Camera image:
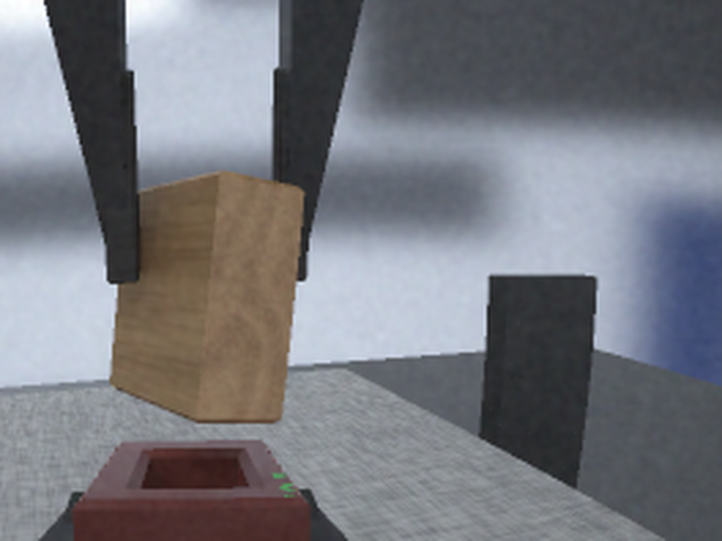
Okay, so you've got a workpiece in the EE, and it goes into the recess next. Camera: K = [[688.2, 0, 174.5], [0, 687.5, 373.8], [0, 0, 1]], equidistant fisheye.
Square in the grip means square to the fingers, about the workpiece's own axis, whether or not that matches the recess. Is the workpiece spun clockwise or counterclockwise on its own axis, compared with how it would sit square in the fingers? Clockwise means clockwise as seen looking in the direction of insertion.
Counterclockwise
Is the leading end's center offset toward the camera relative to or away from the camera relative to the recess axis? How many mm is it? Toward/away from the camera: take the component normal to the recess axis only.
Unclear from this view: somewhere between 8 mm toward and 6 mm away. I'd look again from closer, or from another side.
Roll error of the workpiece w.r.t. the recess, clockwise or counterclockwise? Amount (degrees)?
Counterclockwise, 29 degrees
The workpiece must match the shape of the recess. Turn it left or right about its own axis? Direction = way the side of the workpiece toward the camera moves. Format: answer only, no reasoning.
Left
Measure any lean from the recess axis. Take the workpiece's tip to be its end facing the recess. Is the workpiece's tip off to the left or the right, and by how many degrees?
The left, 6°
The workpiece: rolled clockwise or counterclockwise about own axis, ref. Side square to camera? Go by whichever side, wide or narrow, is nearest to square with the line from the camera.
Counterclockwise
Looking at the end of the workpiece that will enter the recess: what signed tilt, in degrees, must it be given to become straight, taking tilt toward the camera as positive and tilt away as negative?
4°
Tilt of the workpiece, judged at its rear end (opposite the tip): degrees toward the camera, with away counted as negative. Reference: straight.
4°
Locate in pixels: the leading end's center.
(187, 404)
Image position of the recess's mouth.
(194, 465)
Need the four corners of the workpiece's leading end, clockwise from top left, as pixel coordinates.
(114, 388), (179, 390), (274, 423), (197, 423)
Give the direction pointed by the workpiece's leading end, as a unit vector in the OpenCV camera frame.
[-0.09, 0.99, 0.11]
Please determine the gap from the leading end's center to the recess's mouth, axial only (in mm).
13 mm
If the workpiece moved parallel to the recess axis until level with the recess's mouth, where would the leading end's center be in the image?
(187, 465)
